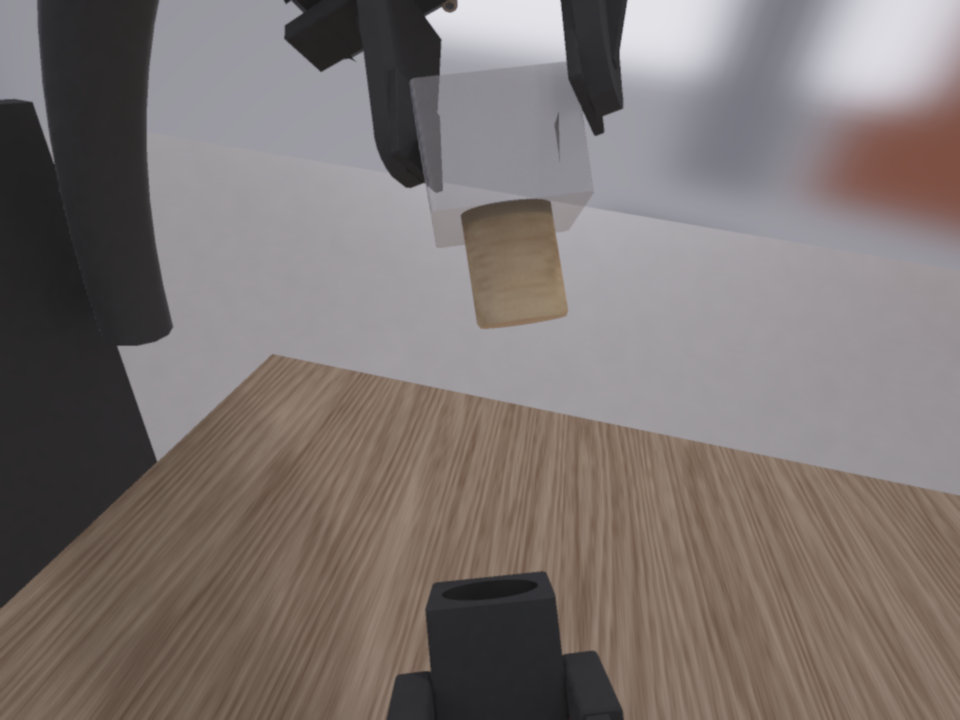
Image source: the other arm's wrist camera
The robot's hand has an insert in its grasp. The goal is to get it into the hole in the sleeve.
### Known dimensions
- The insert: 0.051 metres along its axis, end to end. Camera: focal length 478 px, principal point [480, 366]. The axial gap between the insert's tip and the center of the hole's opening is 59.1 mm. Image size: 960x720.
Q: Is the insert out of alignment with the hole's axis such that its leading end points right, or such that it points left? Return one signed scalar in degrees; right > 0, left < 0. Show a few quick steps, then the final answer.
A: Leading end at [523, 321]
50 mm back along its center line: [490, 108]
If it were straight, that would be at [499, 112]
The difference has a component of 9.5 px left
At about 4.31 px/mm, that's 9.5 / 4.31 = 2.2 mm
Its rear end leans asin(2.2 / 50) = 3° that way, so its leading end points right
Final answer: +3
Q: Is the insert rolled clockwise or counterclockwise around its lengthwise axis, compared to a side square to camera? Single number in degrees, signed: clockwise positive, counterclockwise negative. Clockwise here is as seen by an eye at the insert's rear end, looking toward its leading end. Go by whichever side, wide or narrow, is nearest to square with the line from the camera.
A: -9
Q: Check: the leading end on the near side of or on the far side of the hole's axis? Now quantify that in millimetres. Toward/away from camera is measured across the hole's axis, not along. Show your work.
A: Leading end at [523, 321], hole at [489, 589]
Gap along the axis ≈ 59.1 mm
Pushed straight in, it lands at [554, 595]
Its miss has a component of 11.8 px to the near side
Scale that way ≈ 1.72 px/mm
Offset = 11.8 / 1.72 = 6.9 mm
Final answer: near side, 6.9 mm
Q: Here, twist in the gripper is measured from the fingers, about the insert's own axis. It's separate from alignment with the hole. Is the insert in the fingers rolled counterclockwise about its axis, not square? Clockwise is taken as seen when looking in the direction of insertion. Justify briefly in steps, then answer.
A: Across its leading end, its midline runs from [480, 328] to [565, 315]
Square in the fingers, that would run from [485, 330] to [564, 312]
So it's rolled about 30° counterclockwise
Final answer: yes
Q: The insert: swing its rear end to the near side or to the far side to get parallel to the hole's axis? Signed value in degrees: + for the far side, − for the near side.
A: +2
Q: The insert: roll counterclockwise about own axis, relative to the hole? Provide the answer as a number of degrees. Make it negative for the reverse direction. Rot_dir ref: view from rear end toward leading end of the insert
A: +3
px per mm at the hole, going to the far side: 1.6
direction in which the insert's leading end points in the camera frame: [0.15, 0.99, -0.06]
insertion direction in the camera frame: [0.10, 0.99, -0.10]
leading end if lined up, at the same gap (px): [463, 333]
